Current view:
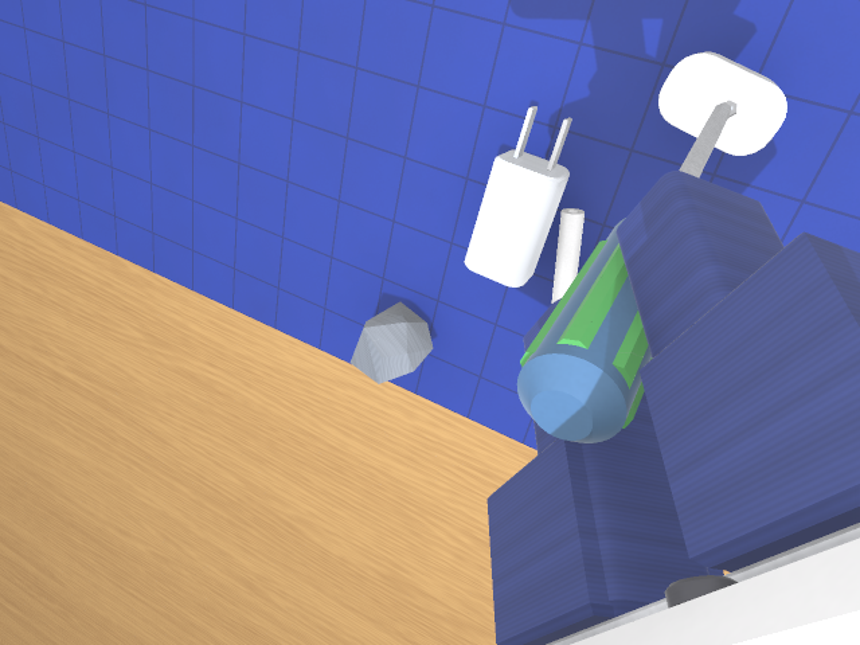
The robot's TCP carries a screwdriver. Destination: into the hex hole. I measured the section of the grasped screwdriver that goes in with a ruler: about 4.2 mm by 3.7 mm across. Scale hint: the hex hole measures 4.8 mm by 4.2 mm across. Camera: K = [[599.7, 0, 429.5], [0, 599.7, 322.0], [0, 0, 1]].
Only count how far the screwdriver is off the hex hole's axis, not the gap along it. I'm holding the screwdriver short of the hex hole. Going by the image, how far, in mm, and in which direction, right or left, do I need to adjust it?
1.3 mm, right
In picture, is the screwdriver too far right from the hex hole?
No
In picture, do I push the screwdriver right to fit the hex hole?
Yes
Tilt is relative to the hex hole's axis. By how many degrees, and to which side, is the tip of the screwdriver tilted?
5° to the right
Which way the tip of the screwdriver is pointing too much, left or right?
It points too much to the right.
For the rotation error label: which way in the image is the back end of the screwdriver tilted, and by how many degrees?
Left, 5°
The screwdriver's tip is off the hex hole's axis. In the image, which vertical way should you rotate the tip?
Down
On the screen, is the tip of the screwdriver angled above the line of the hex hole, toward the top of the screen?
Yes
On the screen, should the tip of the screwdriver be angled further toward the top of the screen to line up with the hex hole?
No
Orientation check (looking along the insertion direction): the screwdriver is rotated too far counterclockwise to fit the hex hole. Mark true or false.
False
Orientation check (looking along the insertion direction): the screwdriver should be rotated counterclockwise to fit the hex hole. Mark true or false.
True
